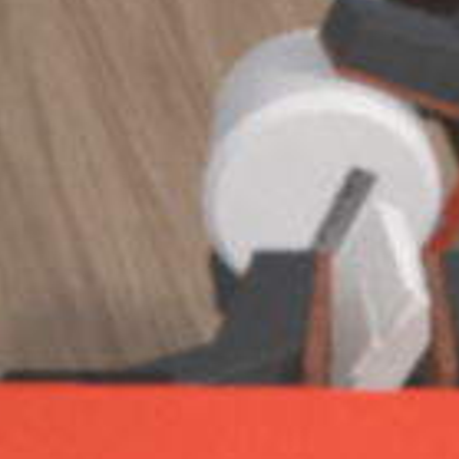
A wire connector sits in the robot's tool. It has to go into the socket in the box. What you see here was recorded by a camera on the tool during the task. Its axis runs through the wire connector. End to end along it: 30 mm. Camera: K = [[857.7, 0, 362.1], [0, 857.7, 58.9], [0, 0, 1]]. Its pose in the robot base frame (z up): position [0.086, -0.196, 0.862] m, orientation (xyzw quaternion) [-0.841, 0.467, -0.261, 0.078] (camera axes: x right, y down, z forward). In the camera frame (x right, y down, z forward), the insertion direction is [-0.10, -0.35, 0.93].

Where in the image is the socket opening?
(340, 217)

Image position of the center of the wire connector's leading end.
(357, 255)

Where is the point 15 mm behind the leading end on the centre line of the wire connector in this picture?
(370, 307)

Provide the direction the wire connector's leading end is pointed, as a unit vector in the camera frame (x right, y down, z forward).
[-0.14, -0.29, 0.95]

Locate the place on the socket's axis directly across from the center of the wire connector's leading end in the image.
(348, 271)

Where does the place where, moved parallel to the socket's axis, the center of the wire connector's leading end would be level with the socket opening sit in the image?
(348, 202)

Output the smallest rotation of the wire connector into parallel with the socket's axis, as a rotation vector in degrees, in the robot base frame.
[1, -5, 0]

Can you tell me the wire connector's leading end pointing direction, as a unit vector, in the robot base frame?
[0.64, 0.17, -0.75]

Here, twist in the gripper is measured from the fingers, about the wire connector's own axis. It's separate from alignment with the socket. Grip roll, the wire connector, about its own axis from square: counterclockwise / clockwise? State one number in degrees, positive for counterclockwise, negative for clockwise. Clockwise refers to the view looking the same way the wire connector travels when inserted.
-30

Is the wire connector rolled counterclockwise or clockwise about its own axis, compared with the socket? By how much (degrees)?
5° clockwise

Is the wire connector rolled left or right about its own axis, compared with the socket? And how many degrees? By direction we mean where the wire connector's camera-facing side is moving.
5° right

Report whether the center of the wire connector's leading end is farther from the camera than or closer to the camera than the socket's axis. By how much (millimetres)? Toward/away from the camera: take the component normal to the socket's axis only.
2.7 mm closer

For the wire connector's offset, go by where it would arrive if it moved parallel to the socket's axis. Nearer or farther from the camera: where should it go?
farther

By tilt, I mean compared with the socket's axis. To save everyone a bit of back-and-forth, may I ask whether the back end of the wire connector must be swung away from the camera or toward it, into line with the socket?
Away

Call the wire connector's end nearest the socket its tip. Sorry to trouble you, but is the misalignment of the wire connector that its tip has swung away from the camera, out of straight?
Yes

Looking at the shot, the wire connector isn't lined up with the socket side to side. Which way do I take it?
Left

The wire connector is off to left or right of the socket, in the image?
Right
